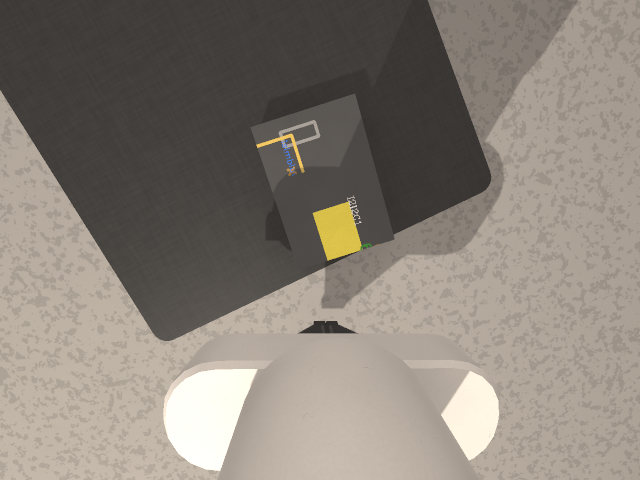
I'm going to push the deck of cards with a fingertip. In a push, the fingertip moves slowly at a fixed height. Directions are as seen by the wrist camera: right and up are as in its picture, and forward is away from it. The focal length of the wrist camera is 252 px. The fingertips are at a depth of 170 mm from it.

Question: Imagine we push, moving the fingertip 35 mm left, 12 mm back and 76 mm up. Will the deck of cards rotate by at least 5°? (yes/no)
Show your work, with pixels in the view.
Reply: The push goes from (325, 326) to (271, 211).
In the view, it goes mostly up.
The center of mass is at (324, 186).
The push's line passes left of the center of mass.
Pushing up, left of the center of mass, turns it clockwise.
Answer: yes

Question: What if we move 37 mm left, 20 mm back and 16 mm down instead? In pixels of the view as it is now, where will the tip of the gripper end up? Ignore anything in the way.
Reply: (264, 364)
